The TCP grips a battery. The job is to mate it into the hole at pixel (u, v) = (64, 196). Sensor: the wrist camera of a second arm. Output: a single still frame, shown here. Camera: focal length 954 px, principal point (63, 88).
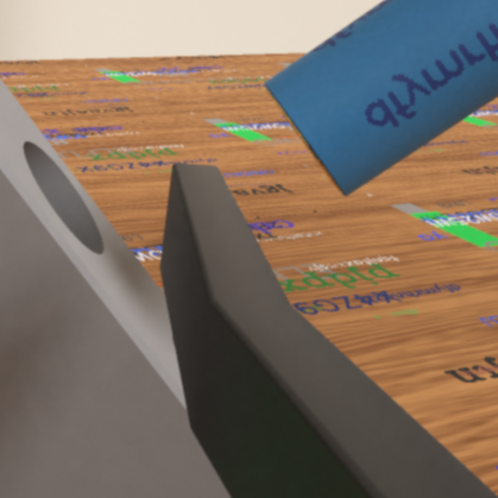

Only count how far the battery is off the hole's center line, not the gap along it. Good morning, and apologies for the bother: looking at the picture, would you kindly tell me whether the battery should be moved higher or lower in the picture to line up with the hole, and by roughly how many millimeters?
Higher, by 12.3 mm
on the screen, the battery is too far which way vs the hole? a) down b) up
a
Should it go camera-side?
No.
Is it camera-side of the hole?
Yes.
